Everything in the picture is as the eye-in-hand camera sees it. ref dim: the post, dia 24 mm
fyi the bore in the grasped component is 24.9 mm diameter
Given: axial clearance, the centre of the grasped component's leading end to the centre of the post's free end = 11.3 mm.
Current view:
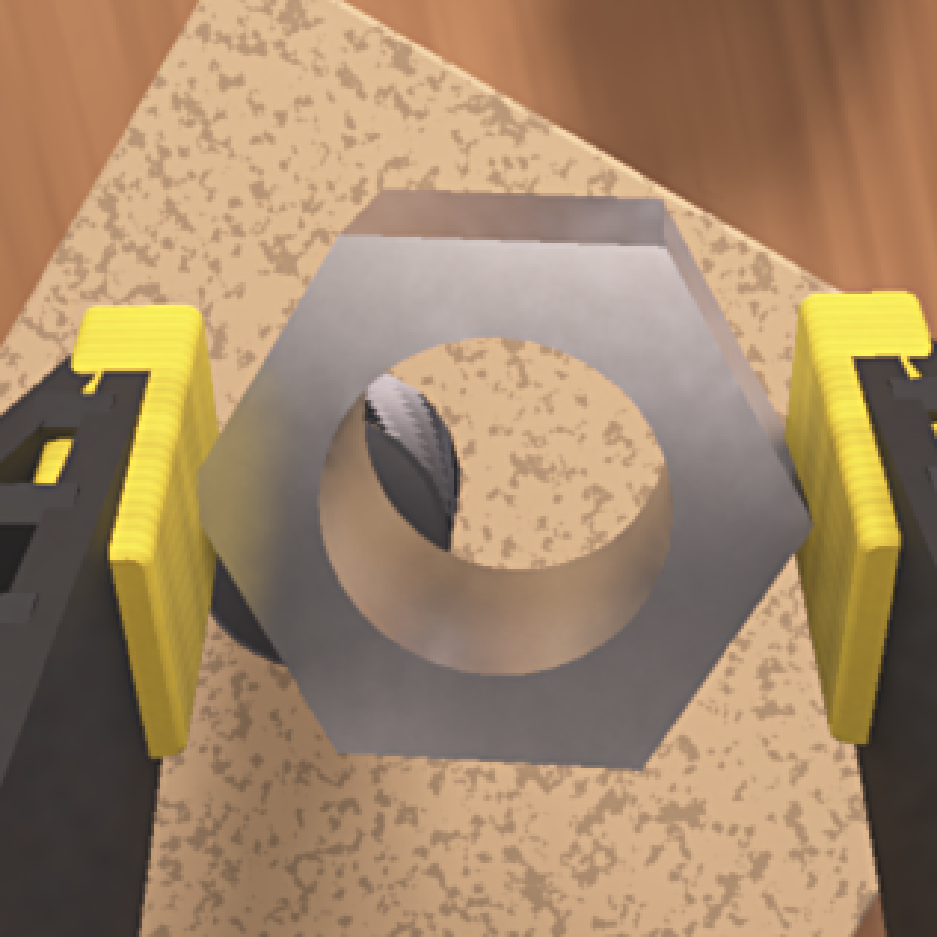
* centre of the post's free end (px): (317, 544)
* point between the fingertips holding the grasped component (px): (502, 399)
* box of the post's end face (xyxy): [195, 422, 439, 665]
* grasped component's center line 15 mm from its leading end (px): (500, 485)
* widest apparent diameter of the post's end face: 247 px
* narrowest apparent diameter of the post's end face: 243 px
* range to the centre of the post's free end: 15.7 cm
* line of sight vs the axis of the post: 12.1°
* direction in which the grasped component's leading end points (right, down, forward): [0.08, -0.21, 0.97]
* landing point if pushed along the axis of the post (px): (513, 409)
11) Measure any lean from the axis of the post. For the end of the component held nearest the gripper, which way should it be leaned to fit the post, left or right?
right
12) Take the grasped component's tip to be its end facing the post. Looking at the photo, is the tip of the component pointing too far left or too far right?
It's pointing too far right.
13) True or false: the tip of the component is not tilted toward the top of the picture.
False
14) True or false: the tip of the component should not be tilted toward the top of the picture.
True
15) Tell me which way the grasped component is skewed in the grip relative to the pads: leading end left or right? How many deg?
4.7° right
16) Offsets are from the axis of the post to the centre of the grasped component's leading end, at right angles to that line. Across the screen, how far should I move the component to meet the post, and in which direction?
17 mm to the left
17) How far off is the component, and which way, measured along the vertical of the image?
12 mm toward the top
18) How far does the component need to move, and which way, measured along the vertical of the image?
12 mm toward the bottom
